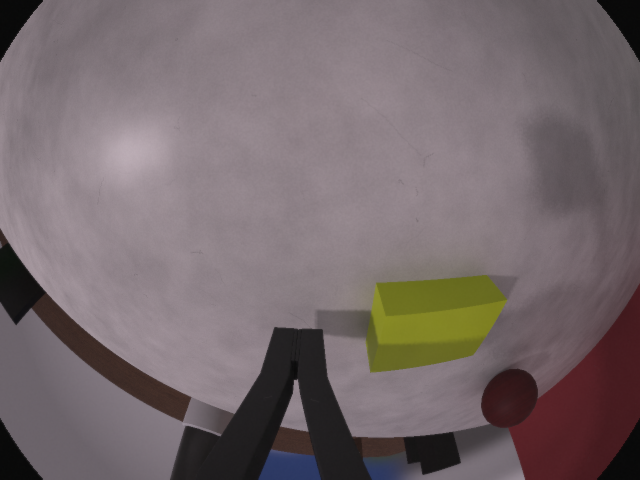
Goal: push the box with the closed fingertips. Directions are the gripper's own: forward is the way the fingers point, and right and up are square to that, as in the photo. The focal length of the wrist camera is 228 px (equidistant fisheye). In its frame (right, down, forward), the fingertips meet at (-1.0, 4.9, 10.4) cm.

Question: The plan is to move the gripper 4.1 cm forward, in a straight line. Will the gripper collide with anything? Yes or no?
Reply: Yes

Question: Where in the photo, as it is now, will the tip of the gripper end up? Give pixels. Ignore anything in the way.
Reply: (304, 288)

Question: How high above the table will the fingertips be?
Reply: -2.5 cm
